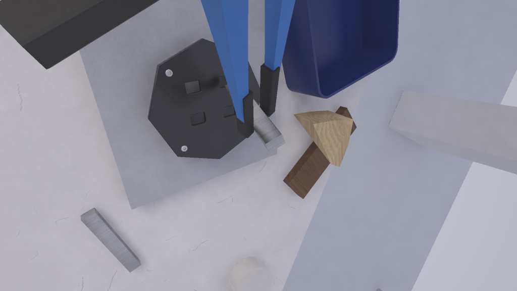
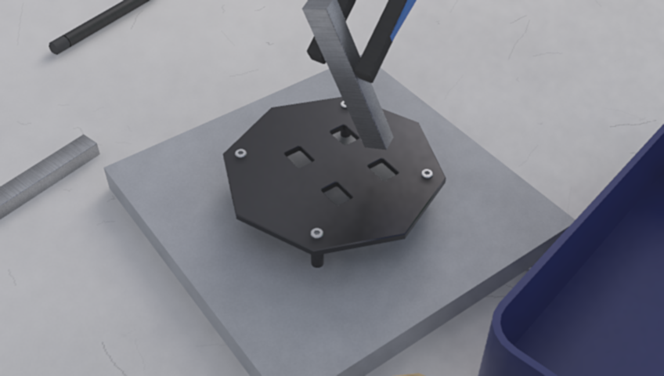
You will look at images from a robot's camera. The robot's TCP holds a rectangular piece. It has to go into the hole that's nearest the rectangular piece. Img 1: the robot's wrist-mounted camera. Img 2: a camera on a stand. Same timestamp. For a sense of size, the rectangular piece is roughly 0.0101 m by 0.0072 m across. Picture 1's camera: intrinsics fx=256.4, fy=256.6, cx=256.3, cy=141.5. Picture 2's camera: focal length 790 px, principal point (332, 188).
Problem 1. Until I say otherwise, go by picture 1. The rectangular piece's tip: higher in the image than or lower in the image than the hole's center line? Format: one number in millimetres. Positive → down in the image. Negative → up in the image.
1.9

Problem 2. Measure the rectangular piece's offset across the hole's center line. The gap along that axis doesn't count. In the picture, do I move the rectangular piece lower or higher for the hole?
Move it higher in the picture.

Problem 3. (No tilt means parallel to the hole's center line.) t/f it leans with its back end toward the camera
true

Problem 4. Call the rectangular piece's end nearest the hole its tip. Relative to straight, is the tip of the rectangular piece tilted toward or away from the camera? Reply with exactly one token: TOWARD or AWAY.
AWAY

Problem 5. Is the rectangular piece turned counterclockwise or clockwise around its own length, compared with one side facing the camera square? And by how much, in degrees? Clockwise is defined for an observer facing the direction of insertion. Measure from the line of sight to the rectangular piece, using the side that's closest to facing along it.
7° clockwise

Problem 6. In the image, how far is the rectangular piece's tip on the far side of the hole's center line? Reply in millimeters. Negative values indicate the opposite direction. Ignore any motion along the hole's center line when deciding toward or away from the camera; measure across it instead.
-1.5

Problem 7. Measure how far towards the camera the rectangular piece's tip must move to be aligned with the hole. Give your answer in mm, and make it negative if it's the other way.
-1.5

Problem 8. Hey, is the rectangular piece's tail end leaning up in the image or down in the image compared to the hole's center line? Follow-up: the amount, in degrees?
20° down

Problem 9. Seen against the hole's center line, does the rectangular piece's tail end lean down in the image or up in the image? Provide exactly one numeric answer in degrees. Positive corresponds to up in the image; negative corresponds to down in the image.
-20

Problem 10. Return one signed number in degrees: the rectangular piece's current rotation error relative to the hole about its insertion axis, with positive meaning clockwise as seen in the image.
-26

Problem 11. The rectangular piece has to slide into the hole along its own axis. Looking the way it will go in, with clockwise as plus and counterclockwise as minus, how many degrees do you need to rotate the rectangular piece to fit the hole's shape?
+26°
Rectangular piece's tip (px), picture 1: (233, 85)
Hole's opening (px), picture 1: (226, 81)
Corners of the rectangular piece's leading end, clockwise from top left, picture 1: (224, 85), (237, 78), (241, 86), (229, 93)
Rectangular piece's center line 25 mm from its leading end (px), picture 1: (245, 103)
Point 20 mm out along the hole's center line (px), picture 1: (240, 84)
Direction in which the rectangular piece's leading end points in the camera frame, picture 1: [-0.39, -0.60, 0.70]
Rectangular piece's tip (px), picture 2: (378, 142)
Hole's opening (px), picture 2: (383, 169)
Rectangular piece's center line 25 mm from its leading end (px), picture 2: (358, 95)
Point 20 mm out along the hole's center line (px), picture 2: (385, 131)
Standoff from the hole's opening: 13.8 mm
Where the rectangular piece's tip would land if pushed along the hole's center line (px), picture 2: (377, 167)
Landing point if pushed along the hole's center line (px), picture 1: (224, 83)

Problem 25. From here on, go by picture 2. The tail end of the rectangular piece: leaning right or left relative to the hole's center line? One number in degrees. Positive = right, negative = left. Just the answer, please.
-20

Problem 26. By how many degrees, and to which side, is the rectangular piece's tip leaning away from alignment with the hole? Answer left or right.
20 degrees, right
